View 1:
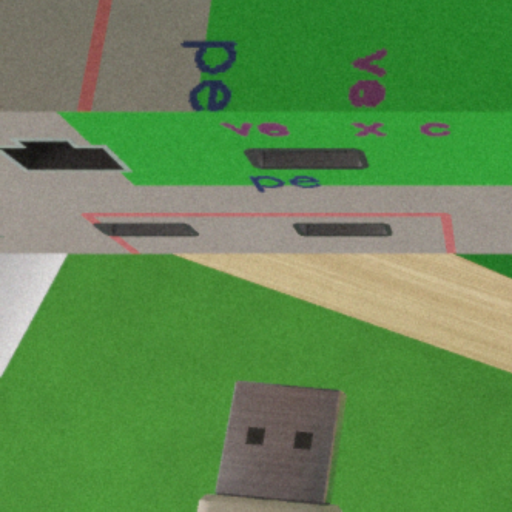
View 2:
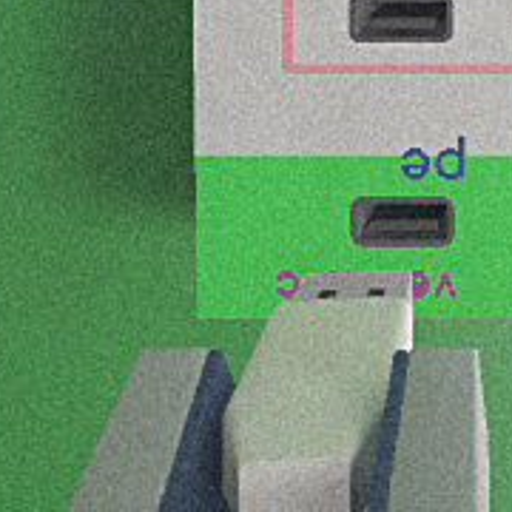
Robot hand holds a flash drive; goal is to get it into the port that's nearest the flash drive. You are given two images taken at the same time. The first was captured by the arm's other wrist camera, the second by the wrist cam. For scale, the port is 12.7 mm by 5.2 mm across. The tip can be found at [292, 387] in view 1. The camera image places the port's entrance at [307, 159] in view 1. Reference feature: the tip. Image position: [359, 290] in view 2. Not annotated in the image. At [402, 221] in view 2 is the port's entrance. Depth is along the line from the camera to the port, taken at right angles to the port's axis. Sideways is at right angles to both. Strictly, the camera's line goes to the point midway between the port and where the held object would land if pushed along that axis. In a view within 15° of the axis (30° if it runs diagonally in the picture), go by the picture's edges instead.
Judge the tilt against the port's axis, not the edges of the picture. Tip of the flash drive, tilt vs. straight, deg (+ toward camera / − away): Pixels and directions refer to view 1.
3°
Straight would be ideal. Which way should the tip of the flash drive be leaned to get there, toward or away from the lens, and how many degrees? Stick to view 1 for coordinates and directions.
Away from the lens, 3°
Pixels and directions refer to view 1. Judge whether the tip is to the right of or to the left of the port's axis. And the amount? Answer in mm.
Right, 1 mm
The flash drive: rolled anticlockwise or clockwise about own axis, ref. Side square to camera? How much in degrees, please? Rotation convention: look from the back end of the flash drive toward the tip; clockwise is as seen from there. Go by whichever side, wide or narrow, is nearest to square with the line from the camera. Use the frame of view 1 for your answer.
Anticlockwise, 13°
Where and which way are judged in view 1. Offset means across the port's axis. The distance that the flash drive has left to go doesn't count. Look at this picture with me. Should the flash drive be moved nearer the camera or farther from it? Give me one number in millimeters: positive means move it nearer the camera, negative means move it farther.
+3 mm
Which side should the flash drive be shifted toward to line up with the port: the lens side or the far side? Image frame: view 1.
the lens side
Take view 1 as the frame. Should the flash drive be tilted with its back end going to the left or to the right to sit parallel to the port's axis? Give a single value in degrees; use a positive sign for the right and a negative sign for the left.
5
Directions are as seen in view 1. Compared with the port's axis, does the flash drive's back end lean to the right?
No
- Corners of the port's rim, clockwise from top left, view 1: [250, 150], [356, 150], [362, 166], [260, 166]
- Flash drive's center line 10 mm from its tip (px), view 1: [277, 480]
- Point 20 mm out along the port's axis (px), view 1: [293, 322]
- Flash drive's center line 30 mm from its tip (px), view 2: [310, 443]
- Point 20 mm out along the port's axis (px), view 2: [371, 288]
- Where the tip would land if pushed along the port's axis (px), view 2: [403, 200]
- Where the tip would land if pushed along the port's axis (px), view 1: [310, 168]
